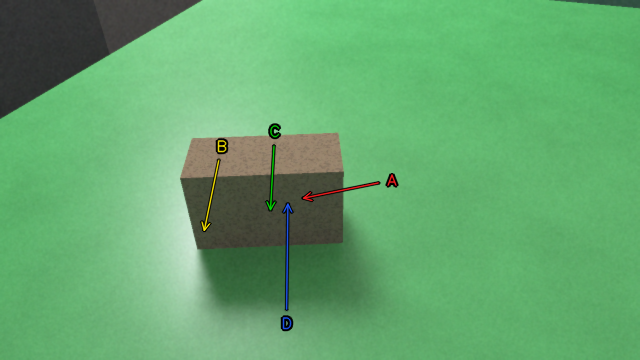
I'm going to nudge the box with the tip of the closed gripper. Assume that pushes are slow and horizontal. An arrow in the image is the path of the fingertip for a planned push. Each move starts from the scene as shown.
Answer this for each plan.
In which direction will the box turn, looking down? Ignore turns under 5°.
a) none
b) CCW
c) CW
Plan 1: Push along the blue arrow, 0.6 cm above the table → b
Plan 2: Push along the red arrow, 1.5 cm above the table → a
